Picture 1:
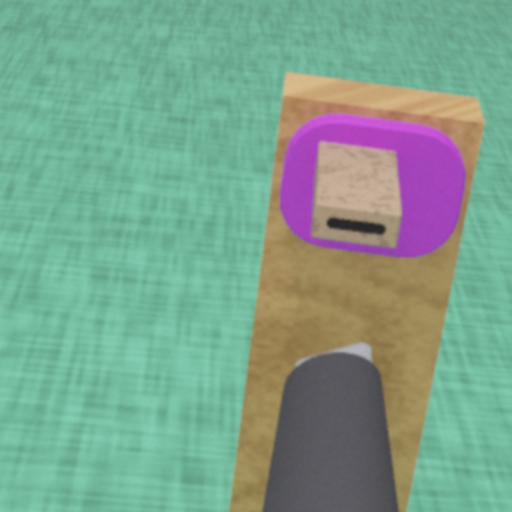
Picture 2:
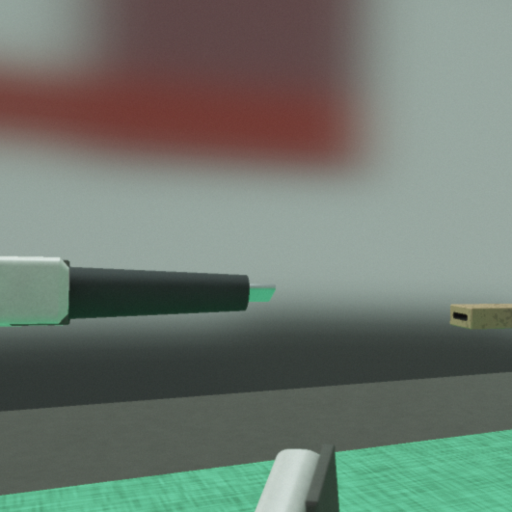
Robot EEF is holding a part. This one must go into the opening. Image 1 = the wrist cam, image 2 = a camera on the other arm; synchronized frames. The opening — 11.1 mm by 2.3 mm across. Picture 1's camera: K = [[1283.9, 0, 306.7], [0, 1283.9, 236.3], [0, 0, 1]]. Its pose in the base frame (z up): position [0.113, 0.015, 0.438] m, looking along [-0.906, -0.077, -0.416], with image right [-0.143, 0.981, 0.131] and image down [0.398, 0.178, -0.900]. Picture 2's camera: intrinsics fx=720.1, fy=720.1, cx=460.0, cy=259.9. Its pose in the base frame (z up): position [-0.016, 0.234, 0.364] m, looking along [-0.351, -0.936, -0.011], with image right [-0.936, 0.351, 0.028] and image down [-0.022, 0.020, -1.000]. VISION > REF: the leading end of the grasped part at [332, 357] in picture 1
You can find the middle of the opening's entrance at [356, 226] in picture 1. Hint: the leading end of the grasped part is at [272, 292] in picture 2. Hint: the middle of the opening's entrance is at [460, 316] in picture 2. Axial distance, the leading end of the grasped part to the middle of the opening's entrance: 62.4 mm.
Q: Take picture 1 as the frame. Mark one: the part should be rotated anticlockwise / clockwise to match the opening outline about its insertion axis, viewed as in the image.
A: clockwise

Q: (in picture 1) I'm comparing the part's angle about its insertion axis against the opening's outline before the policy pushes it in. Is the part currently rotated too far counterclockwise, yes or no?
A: Yes.

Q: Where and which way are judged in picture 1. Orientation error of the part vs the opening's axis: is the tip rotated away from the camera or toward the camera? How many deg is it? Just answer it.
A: 0 degrees

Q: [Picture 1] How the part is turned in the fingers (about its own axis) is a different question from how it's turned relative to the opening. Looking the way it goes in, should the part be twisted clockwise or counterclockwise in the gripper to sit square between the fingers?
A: It should be twisted clockwise in the gripper.

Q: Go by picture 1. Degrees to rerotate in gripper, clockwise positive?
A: +19°

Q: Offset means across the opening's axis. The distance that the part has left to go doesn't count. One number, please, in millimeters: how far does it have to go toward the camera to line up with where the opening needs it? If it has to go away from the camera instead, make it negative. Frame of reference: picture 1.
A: -8 mm

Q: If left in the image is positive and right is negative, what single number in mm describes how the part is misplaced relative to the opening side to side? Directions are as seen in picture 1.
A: +4 mm

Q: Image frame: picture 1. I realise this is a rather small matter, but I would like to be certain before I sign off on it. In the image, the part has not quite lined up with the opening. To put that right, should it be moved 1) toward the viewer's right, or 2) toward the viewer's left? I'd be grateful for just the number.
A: 1
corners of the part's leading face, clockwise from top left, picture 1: [295, 360], [366, 341], [370, 353], [300, 372]
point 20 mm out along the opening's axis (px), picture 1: [356, 274]
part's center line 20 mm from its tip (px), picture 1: [331, 438]
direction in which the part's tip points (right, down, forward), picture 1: [0.03, -0.42, 0.91]
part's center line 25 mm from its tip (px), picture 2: [184, 293]
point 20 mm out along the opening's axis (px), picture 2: [405, 317]
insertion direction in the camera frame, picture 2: [0.89, 0.02, 0.46]
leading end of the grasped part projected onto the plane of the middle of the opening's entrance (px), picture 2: [454, 292]
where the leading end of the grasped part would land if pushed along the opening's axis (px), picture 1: [336, 184]
